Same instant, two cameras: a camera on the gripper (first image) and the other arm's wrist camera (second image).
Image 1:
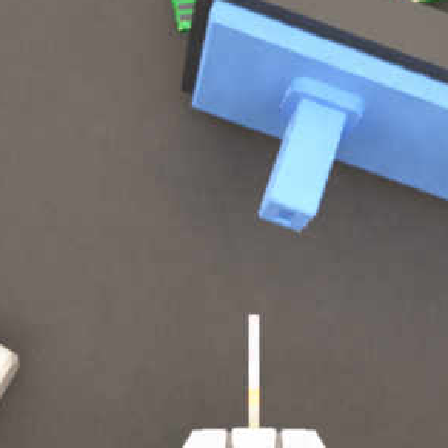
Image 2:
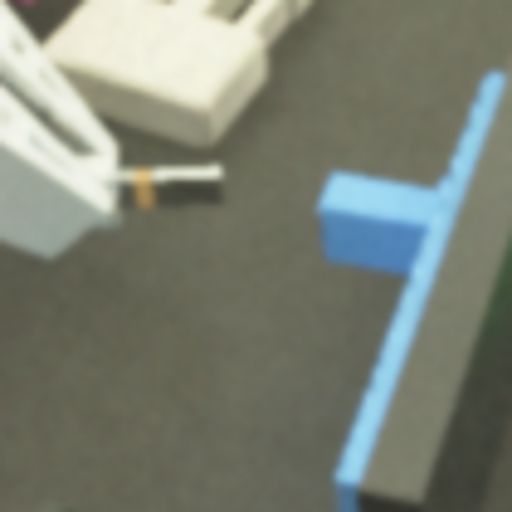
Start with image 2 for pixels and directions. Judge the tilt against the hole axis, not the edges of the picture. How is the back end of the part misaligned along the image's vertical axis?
Tilted down

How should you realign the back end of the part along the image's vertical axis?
Tilt it up

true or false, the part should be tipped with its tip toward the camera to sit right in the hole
true

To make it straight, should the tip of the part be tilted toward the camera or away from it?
The tip should be tilted 13° toward the camera.

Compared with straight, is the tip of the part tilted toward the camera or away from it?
The tip is tilted 13° away from the camera.

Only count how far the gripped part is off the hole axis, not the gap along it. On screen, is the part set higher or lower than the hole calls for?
higher

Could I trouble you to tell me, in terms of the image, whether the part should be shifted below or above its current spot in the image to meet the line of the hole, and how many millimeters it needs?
Below, 1.4 mm

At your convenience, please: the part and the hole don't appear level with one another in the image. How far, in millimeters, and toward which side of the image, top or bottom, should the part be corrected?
Toward the bottom, 1.4 mm

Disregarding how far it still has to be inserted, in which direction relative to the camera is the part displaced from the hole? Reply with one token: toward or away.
toward

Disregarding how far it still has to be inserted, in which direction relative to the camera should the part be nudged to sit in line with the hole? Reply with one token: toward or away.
away
